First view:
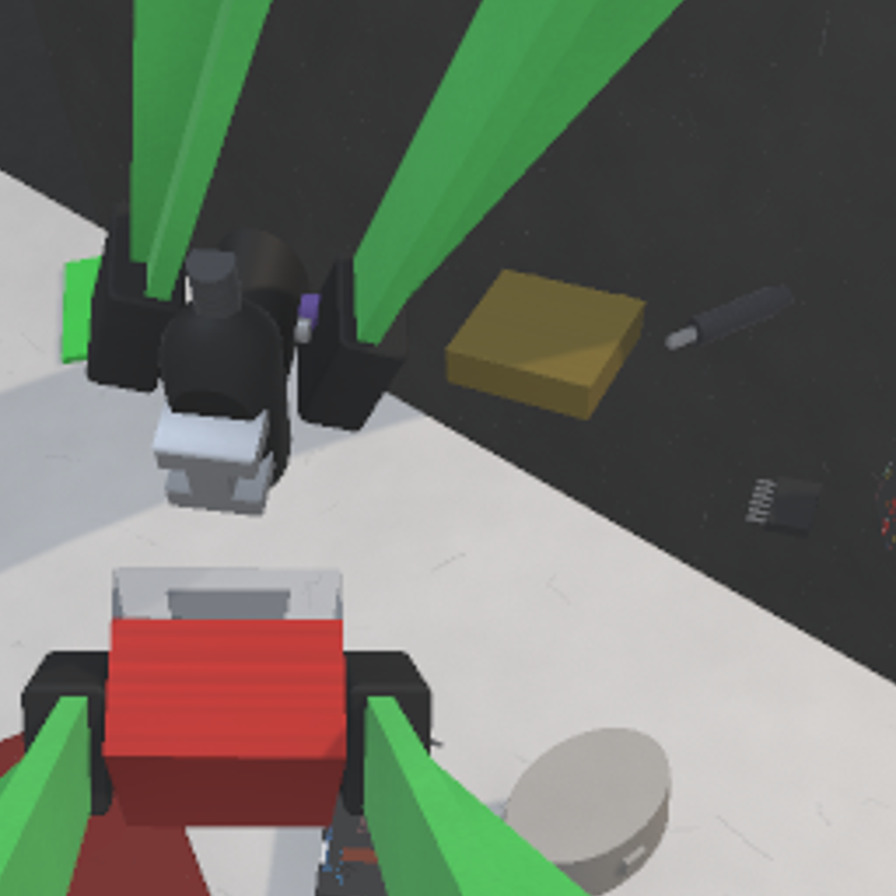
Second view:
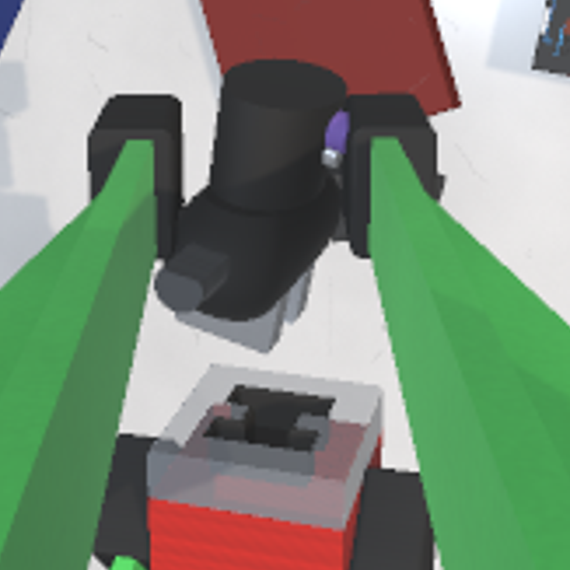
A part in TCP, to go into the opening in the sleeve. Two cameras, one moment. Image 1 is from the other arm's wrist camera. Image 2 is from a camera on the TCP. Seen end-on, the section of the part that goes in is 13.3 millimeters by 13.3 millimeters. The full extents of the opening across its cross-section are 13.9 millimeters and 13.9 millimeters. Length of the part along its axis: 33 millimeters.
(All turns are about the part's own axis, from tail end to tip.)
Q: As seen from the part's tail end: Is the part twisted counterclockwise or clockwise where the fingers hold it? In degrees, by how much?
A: Clockwise, 23°

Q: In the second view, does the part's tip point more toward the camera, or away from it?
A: Away
